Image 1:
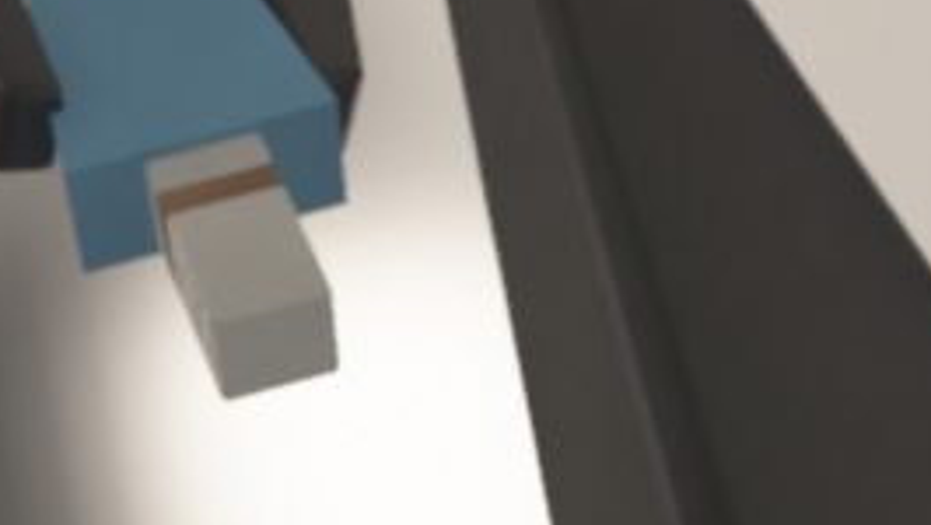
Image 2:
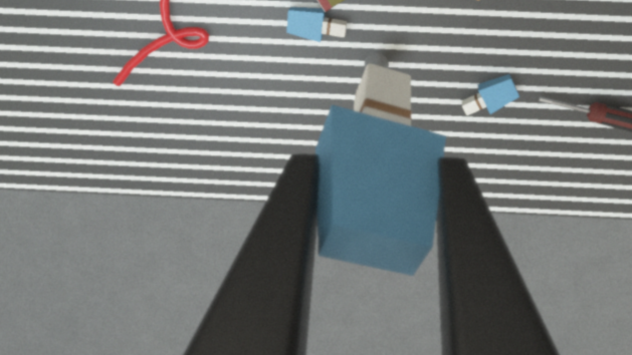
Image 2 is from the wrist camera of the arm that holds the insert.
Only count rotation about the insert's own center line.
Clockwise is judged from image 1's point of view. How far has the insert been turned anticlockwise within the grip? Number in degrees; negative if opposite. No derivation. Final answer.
+17

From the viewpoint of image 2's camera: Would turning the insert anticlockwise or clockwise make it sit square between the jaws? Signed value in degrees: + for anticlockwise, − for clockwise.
+17
